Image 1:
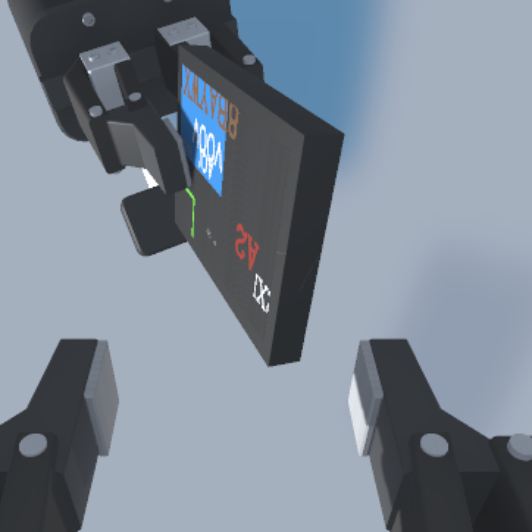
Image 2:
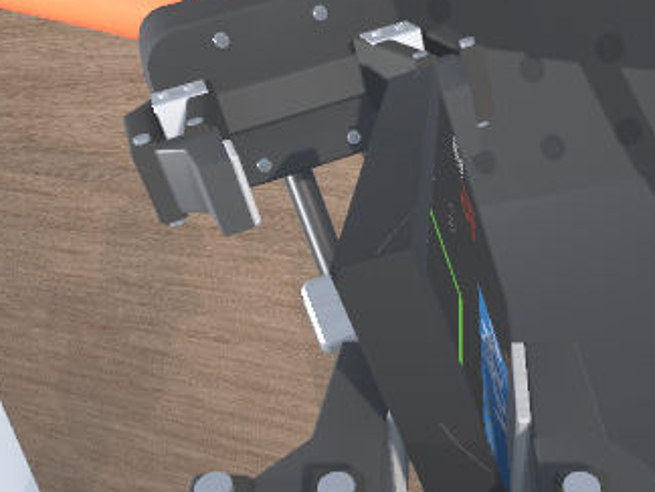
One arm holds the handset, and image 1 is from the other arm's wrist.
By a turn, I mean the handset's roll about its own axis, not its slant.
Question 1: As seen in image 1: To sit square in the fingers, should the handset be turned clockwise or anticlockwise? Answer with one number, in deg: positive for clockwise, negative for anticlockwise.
-17.0

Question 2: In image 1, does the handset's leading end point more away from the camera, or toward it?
Toward

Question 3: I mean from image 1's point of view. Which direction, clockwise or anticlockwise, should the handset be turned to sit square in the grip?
Anticlockwise
